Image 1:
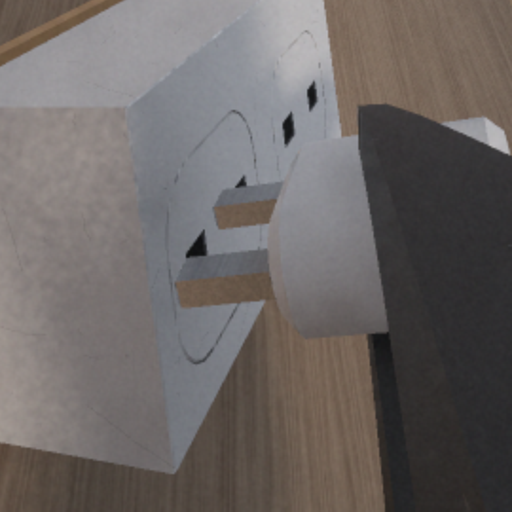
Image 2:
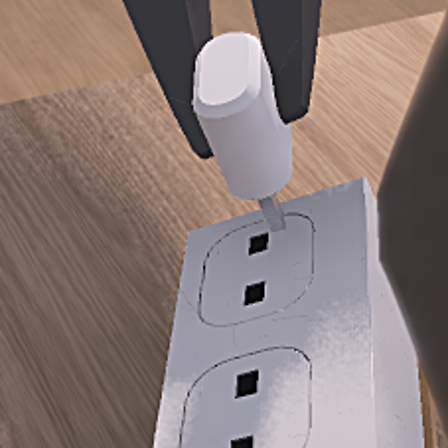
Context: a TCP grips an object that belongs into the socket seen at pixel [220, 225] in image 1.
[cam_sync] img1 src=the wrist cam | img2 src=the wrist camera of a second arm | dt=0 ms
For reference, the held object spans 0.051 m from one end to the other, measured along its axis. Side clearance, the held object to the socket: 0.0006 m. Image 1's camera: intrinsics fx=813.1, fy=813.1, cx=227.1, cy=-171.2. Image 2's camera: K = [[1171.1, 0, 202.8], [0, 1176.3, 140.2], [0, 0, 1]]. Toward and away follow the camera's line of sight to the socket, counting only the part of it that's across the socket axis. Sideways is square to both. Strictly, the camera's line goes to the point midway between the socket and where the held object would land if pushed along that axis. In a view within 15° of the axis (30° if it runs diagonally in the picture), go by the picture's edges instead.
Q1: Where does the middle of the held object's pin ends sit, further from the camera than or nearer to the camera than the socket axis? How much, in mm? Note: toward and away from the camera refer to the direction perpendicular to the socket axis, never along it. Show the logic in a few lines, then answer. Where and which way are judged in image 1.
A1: Image 1: tip at (201, 243), socket at (220, 225)
Image 2: tip at (278, 198), socket at (256, 267)
Let g be the gap along the axis, d the offset away from image 1's camera, and s the offset downward in image 1
s ≈ 2.9 mm
In image 1 it looks -2.9 mm out along the axis: 0.92 g + 0.38 d = -2.9
In image 2 it looks 15.4 mm across the axis (right is positive): -0.77 d - 0.64 s = 15.4
Solving: g = 6.1 mm, d = -22.4 mm
Answer: nearer, 22.4 mm
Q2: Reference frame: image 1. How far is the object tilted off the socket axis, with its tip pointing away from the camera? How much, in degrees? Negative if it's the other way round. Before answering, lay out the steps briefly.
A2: Tip at (201, 243)
20 mm back along its center line: (320, 229)
If it were straight, that would be at (320, 251)
The difference has a component of 2.0 px further from the camera
At about 1.82 px/mm, that's 2.0 / 1.82 = 1.1 mm
Its rear end leans asin(1.1 / 20) = 3° that way, so its tip points nearer to the camera
Answer: -3
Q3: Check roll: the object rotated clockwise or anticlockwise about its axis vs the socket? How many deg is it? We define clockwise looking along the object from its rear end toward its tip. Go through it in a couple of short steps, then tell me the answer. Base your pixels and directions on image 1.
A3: Across its tip, its midline runs from (198, 231) to (204, 255)
Matched to the socket, that would run from (198, 231) to (204, 255)
So it's rolled about 0°
Answer: 0°
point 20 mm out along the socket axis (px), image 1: (322, 231)
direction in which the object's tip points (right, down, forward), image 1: [-0.94, 0.23, 0.24]
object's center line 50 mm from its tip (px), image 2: (224, 68)
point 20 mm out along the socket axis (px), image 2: (227, 215)
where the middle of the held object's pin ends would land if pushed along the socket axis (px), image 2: (286, 214)
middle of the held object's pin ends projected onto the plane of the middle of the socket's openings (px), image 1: (166, 240)
